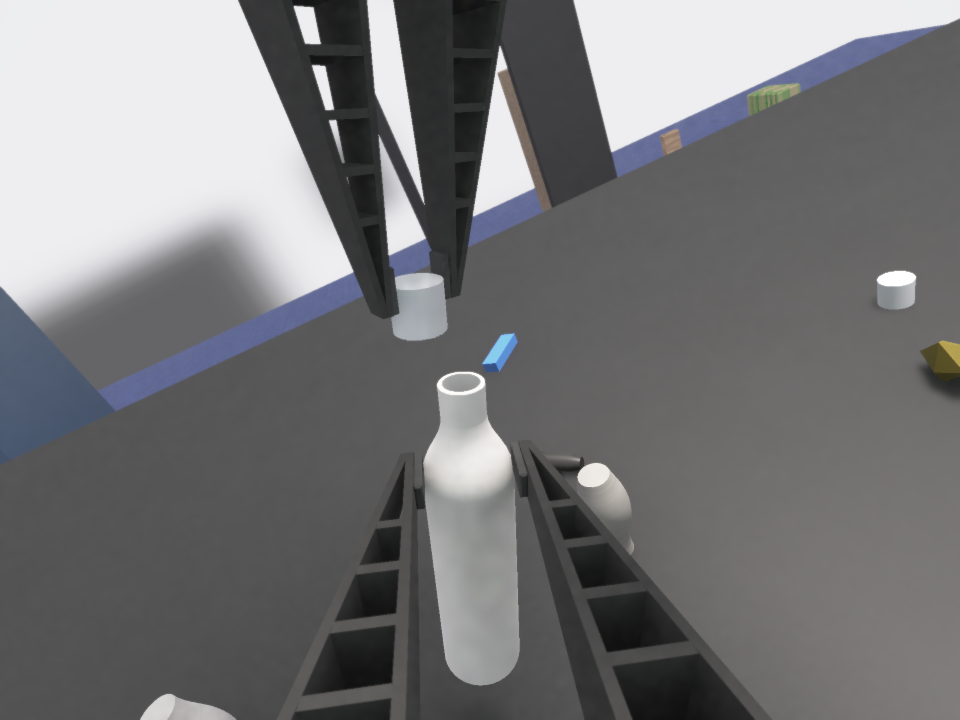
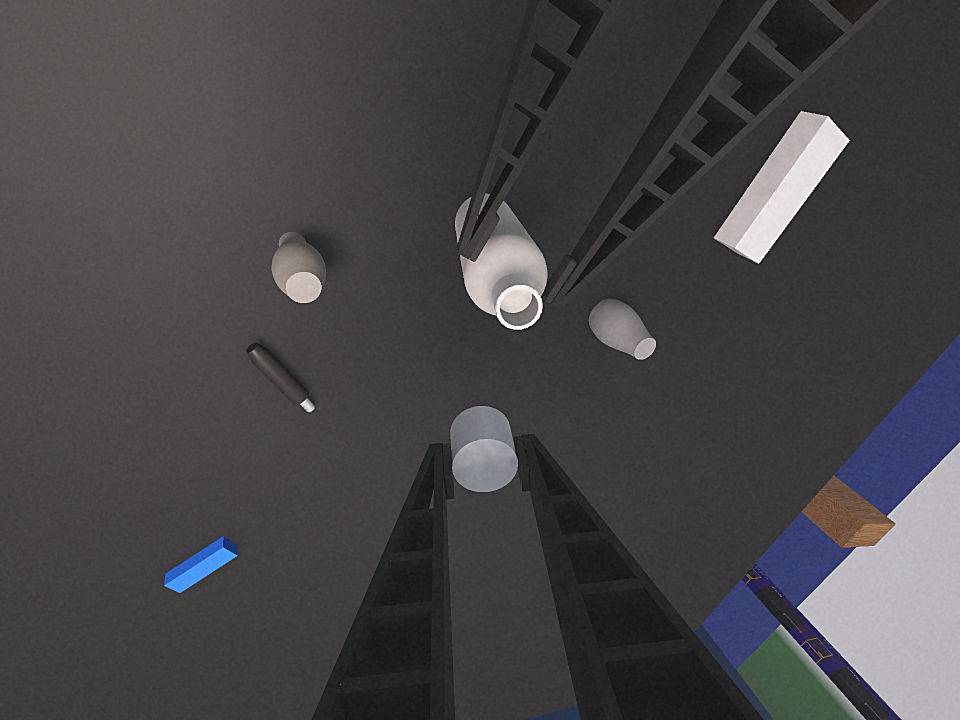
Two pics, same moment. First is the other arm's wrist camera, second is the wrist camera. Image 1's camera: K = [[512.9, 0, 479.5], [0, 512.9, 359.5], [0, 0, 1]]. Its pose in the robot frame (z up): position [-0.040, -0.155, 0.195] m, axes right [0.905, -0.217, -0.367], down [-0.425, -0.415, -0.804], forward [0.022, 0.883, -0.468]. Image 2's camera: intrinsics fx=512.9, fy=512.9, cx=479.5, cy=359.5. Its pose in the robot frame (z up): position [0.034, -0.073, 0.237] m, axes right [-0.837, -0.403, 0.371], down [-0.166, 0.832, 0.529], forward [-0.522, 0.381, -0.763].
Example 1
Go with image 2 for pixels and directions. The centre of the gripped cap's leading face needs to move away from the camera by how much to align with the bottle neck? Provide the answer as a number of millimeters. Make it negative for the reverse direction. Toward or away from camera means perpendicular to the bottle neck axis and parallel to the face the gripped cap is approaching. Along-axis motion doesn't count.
-35.4

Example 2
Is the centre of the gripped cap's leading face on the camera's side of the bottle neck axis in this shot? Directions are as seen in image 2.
no
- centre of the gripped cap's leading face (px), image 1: [420, 330]
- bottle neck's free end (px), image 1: [461, 382]
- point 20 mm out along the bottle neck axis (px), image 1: [455, 310]
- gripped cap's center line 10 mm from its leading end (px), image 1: [417, 301]
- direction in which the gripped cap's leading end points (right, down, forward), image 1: [0.05, 0.90, 0.43]
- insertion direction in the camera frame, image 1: [0.05, 0.90, 0.44]
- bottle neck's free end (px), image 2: [519, 308]
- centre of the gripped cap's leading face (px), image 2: [480, 430]
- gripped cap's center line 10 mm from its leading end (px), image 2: [483, 451]
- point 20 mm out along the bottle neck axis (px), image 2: [531, 338]
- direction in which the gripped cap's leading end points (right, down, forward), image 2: [-0.08, -0.45, 0.89]
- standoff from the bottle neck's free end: 0.2 mm
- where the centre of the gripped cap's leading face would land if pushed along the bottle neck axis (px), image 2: [480, 430]
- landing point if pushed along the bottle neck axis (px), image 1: [420, 330]

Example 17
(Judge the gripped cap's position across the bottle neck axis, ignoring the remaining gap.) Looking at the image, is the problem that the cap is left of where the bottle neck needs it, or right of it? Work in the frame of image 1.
It's left of it.

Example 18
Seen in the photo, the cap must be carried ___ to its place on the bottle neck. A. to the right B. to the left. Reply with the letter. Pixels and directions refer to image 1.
A
